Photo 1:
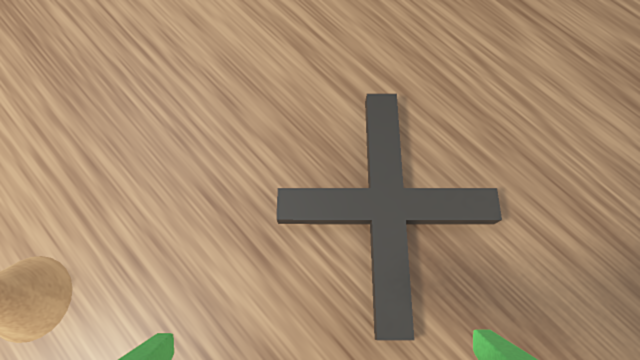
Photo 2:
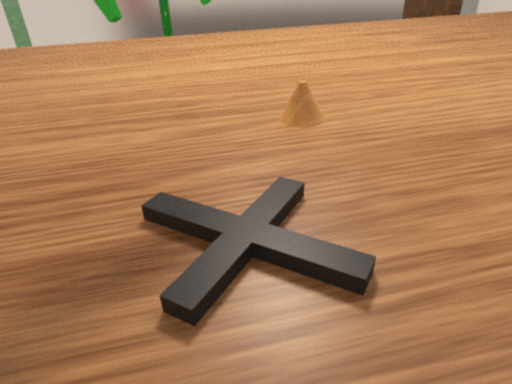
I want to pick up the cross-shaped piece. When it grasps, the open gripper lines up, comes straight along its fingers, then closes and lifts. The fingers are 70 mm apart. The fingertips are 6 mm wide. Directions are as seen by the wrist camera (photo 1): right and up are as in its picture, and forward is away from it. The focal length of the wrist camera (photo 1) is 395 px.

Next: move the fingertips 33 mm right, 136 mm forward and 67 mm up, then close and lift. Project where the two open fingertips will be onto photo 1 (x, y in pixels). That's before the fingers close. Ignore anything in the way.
(318, 130) and (439, 128)

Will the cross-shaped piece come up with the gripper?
Yes.
